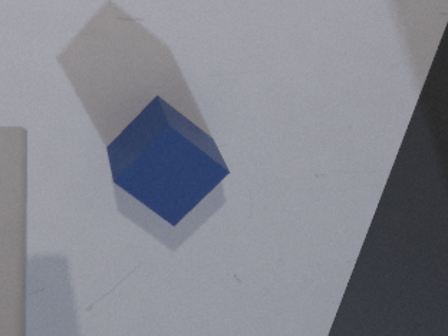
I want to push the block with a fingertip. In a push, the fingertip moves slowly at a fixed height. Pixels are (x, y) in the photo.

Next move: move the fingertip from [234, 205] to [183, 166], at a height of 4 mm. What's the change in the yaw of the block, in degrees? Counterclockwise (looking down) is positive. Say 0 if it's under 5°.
0
